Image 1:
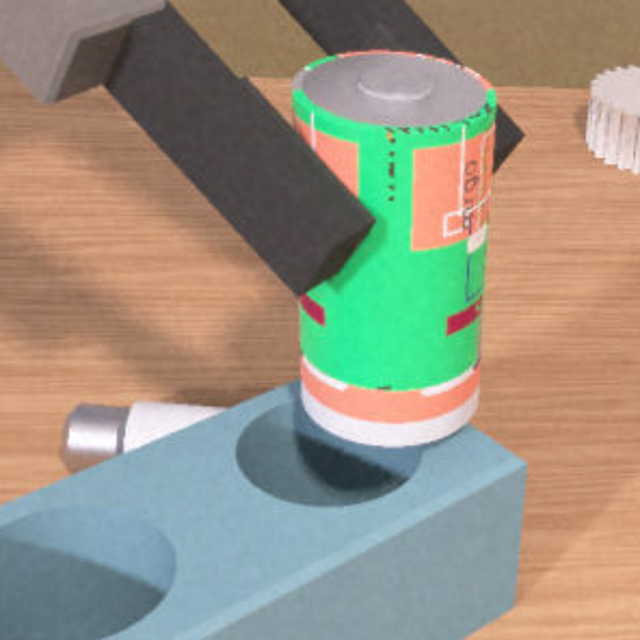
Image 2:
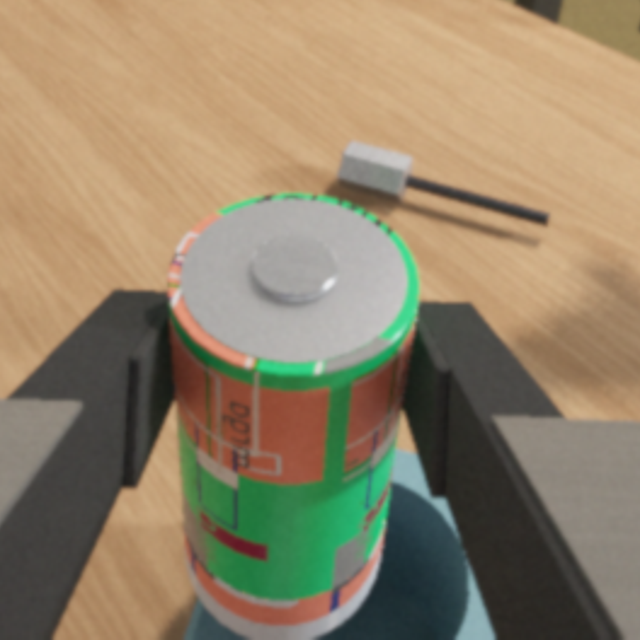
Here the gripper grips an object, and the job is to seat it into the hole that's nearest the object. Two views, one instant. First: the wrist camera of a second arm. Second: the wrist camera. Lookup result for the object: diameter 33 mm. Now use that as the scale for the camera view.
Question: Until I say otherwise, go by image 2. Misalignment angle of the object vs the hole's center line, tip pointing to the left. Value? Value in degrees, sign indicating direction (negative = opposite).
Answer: 0
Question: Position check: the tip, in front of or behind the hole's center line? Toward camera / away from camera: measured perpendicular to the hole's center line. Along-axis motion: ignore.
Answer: Behind
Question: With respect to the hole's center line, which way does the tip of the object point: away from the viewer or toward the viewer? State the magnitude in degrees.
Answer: 0°
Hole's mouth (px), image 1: (330, 448)
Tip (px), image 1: (391, 395)
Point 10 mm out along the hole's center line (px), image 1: (329, 404)
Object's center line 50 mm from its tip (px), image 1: (394, 151)
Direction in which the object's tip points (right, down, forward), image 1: [-0.12, 0.79, 0.60]
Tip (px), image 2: (283, 536)
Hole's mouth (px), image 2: (370, 568)
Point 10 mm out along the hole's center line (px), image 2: (375, 535)
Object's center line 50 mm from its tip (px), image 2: (292, 329)
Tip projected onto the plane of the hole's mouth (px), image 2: (282, 551)
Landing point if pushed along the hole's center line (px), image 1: (390, 416)
